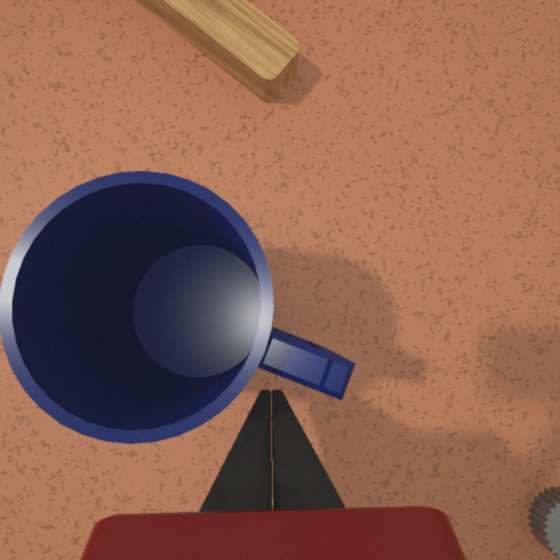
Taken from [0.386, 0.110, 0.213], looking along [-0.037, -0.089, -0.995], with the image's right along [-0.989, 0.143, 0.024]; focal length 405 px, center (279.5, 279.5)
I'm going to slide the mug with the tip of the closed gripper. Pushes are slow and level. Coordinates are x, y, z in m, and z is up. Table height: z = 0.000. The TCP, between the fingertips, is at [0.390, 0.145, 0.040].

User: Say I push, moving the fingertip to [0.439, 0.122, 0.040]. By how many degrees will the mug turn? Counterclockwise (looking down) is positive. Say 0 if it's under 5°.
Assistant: -39
